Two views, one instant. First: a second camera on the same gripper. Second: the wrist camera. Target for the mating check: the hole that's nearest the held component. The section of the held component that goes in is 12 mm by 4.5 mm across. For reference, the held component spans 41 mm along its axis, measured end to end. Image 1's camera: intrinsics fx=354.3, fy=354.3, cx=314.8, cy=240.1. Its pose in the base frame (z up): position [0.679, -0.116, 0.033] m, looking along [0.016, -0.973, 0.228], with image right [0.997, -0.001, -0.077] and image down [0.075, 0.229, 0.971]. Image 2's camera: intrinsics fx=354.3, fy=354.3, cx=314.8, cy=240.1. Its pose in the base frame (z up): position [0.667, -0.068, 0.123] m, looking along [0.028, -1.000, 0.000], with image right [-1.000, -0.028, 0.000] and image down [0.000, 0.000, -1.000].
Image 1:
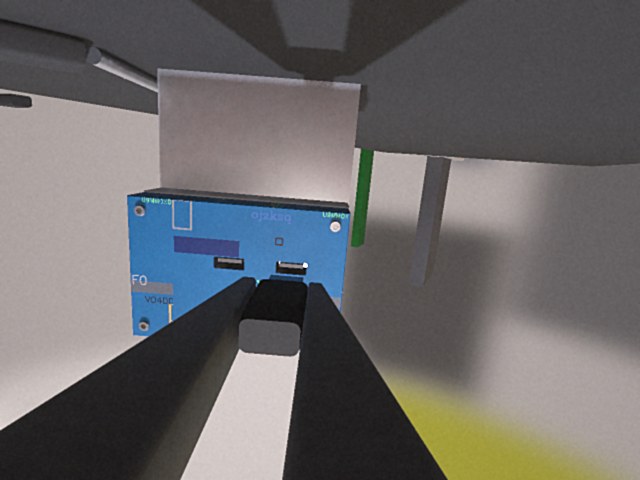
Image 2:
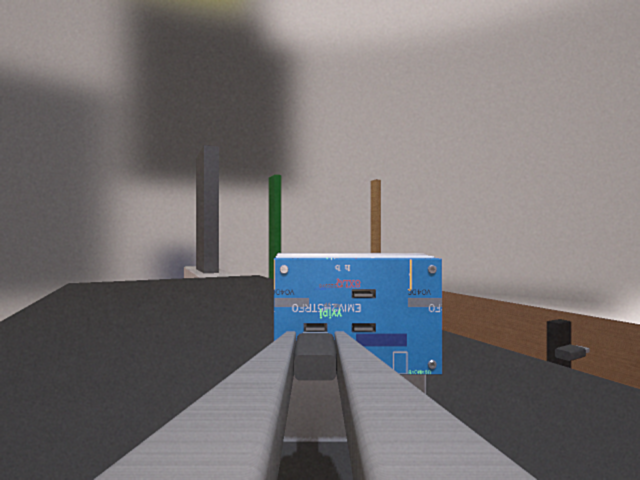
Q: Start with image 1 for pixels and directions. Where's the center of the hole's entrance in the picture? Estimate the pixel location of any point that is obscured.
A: [291, 268]
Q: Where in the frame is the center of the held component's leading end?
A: [286, 281]
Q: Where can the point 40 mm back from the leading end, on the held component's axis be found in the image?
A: [269, 336]
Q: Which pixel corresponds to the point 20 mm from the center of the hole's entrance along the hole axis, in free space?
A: [285, 285]
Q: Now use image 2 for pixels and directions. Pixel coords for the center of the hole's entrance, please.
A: [315, 327]
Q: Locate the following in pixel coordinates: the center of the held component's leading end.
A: [315, 336]
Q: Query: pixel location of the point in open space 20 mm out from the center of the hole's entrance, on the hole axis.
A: [315, 338]
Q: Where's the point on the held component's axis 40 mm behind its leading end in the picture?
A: [315, 366]
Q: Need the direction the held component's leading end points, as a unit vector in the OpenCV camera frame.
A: [0.00, 0.00, 1.00]
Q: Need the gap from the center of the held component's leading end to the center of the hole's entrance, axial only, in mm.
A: 16 mm
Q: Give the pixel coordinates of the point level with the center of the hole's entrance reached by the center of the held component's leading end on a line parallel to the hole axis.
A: [315, 328]
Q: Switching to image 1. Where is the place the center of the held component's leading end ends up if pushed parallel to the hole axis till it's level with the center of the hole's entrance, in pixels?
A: [291, 268]
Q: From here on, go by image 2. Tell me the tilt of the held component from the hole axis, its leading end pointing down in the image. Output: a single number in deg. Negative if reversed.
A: 0
